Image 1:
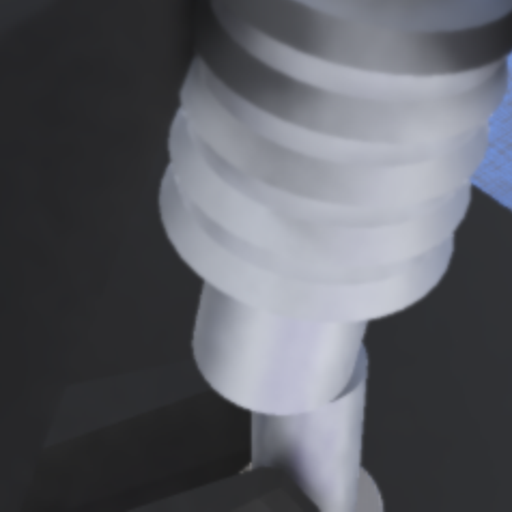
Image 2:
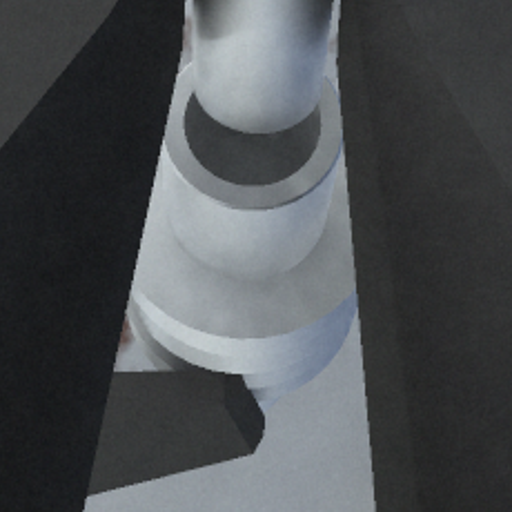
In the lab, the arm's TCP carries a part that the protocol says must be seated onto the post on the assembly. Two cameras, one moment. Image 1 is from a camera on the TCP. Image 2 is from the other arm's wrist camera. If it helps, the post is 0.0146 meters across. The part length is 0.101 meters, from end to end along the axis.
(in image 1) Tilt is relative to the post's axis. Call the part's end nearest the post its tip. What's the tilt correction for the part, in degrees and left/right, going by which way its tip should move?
9.1° right

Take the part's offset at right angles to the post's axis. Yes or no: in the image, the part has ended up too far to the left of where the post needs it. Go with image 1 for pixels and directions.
Yes

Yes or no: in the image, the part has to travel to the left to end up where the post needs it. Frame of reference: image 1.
No
